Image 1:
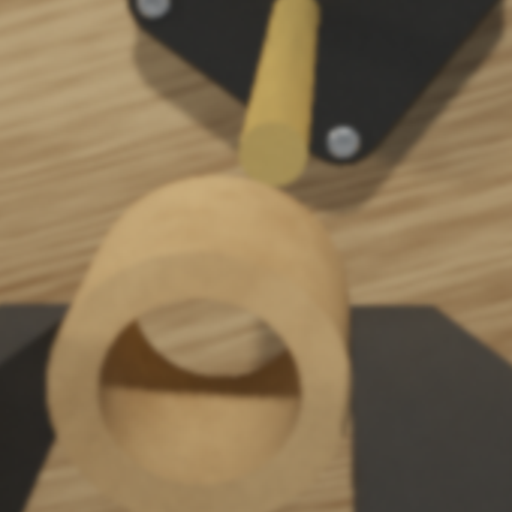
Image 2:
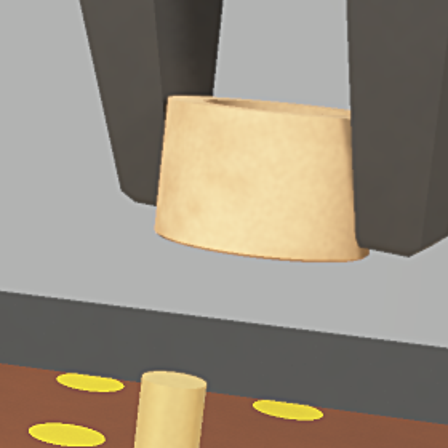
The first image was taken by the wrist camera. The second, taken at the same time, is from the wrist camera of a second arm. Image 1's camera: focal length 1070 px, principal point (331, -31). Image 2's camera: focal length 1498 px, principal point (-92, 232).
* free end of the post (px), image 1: (273, 154)
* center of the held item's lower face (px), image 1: (219, 296)
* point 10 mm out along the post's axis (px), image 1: (266, 193)
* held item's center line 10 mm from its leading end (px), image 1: (206, 359)
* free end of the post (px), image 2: (174, 379)
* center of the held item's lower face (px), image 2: (260, 242)
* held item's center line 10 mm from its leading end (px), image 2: (271, 149)
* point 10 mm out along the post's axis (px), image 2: (184, 288)
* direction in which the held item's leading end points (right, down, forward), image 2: [-0.08, 0.98, 0.16]
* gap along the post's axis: 15 mm
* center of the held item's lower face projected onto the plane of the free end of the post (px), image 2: (243, 379)
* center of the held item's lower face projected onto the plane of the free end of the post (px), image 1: (235, 223)
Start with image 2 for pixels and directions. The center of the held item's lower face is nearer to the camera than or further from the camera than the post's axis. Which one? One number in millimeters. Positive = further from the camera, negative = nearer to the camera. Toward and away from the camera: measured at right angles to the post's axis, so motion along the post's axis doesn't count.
+4
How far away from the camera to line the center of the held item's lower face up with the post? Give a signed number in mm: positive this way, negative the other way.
-4
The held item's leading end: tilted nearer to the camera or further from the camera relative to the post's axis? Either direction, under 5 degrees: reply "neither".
neither
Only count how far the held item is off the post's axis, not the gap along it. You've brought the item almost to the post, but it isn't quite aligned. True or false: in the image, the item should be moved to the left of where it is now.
True
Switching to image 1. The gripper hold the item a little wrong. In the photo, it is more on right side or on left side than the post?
Left side
